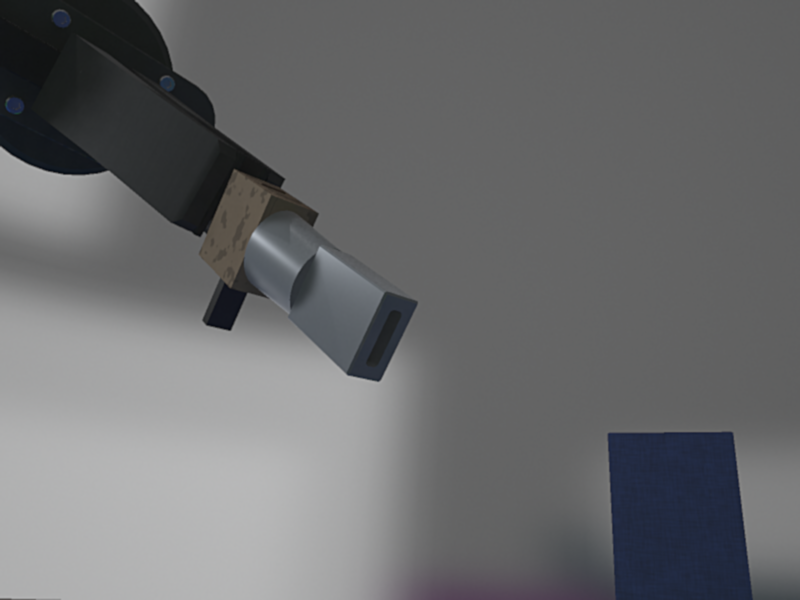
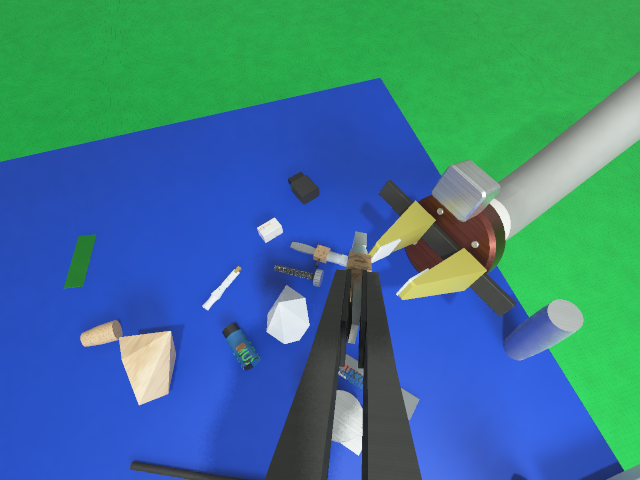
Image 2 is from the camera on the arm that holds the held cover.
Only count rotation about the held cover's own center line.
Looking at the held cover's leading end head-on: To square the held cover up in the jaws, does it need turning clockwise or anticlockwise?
Clockwise
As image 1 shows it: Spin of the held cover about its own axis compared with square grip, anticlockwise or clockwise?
Anticlockwise
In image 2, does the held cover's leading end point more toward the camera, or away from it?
Away
